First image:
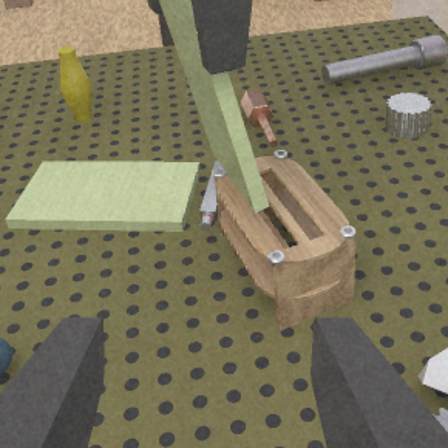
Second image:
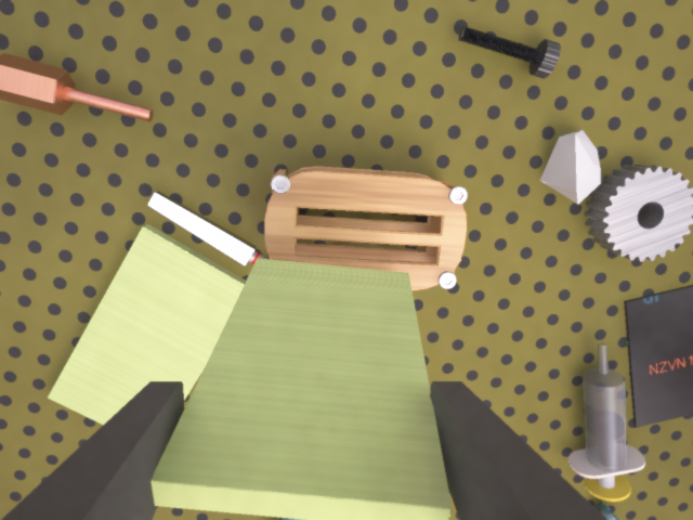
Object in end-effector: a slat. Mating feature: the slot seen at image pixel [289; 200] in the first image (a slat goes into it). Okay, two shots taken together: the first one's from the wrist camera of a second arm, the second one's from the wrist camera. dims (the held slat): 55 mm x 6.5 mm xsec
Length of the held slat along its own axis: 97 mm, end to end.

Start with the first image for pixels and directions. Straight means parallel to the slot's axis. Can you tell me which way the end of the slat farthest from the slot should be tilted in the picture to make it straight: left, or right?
Right
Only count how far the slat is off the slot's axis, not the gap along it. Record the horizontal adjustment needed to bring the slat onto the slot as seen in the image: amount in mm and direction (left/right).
21.8 mm right
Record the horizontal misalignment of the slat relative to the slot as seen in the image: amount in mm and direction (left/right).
21.8 mm left
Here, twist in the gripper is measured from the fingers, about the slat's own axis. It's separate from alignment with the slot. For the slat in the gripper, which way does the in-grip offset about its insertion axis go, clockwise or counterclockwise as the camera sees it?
clockwise
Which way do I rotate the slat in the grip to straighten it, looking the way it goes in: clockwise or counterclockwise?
counterclockwise
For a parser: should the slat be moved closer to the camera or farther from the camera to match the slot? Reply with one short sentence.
It should be moved closer to the camera.
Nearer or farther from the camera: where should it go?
nearer
